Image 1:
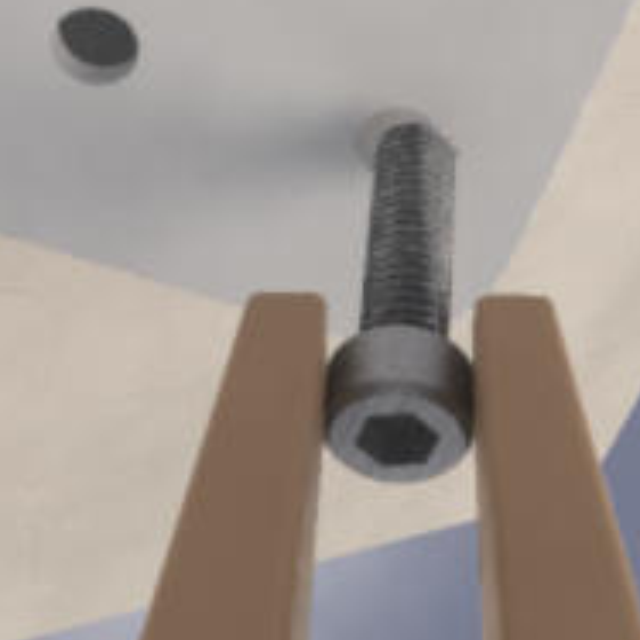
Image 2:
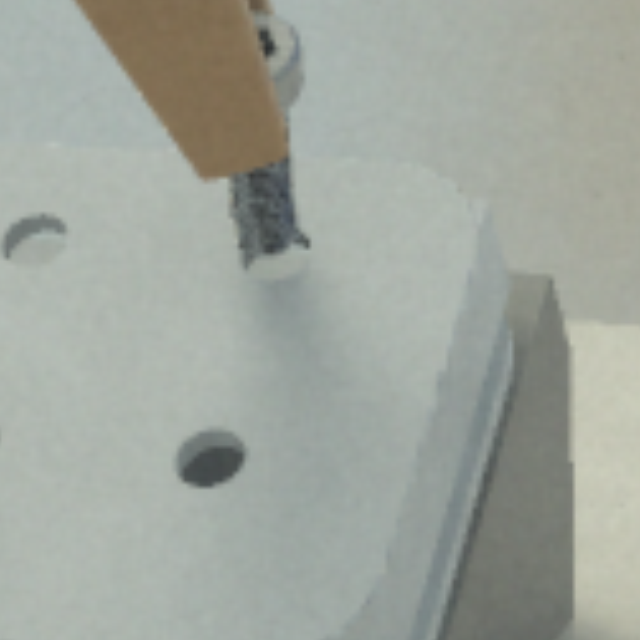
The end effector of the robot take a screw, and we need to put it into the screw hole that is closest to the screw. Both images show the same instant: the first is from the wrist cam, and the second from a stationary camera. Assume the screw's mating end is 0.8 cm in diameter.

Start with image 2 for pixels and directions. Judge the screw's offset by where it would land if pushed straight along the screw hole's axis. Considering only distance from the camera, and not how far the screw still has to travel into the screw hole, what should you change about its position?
Move it closer to the camera

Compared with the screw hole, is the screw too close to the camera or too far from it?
Too far

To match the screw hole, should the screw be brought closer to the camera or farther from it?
Closer

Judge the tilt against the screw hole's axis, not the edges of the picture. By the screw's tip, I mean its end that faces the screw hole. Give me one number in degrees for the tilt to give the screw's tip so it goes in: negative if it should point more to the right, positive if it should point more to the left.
-8°

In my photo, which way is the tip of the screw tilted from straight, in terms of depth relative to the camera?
Away from the camera

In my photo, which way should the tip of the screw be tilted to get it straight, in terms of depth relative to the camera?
Toward the camera
